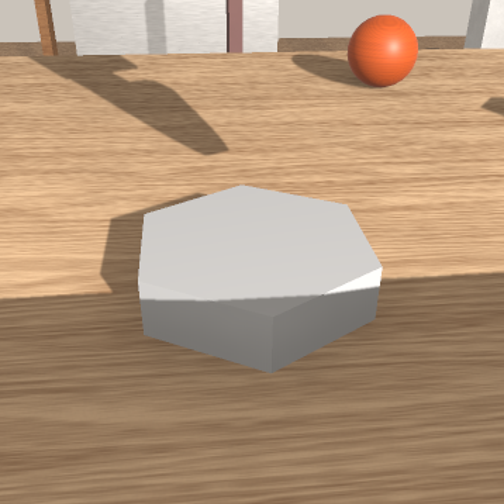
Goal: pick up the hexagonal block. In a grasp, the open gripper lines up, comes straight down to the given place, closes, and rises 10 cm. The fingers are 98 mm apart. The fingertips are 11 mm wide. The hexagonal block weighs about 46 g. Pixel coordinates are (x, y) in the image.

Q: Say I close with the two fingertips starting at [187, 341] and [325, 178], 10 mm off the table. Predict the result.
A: It's held firmly, and lifts cleanly.
